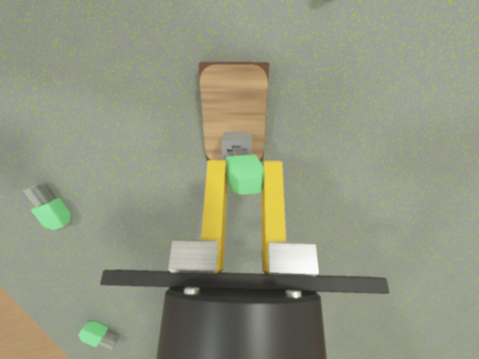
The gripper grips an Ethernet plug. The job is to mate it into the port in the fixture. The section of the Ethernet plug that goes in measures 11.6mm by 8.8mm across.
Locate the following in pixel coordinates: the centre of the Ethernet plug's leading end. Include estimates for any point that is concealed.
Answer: (236, 155)
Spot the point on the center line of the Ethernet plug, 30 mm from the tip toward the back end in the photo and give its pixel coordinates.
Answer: (247, 179)
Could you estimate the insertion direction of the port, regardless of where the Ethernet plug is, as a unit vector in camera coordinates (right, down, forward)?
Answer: [0.03, -0.51, 0.86]
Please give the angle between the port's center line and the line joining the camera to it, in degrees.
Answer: 23 deg
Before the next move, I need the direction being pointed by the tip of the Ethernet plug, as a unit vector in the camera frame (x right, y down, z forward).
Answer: [-0.18, -0.48, 0.86]
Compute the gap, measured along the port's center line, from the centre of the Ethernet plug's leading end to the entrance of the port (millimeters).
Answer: 3.4 mm
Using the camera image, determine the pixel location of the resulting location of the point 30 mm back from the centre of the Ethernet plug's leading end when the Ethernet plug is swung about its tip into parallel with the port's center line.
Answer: (234, 180)
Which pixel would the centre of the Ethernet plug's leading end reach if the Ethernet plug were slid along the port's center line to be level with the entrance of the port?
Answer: (237, 153)
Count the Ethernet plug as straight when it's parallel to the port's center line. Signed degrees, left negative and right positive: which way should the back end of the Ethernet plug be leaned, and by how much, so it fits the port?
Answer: -12°
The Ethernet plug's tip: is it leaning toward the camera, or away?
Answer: away
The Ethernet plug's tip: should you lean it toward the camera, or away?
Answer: toward
